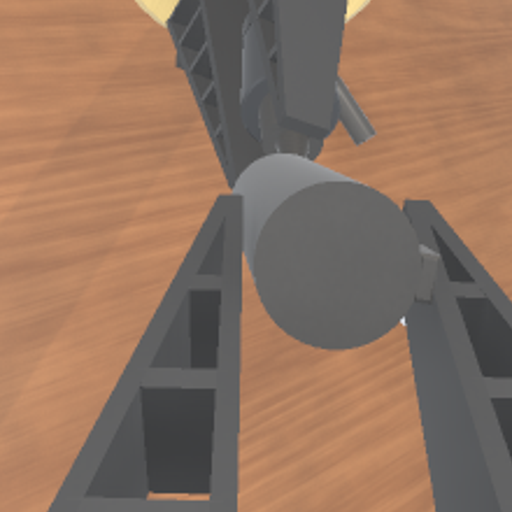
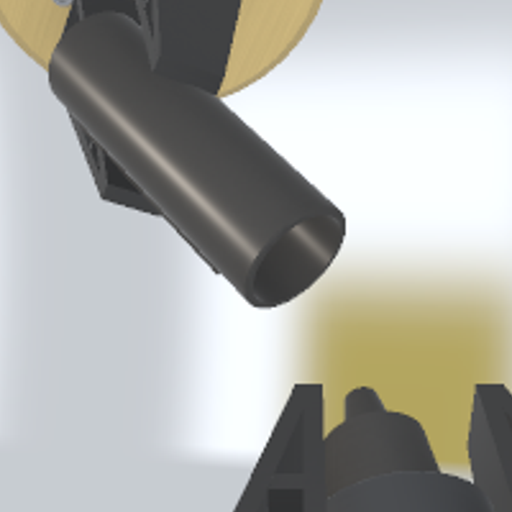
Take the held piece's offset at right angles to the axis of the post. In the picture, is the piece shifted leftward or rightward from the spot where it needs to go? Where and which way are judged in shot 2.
It's shifted leftward.
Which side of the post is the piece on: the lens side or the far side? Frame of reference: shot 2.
the lens side
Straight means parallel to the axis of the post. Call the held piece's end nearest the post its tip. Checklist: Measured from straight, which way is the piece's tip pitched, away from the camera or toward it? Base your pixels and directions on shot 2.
The tip is pitched 18.6° away from the camera.
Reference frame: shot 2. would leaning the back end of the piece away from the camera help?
yes
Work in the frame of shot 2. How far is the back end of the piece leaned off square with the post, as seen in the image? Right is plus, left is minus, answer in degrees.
-28.7°
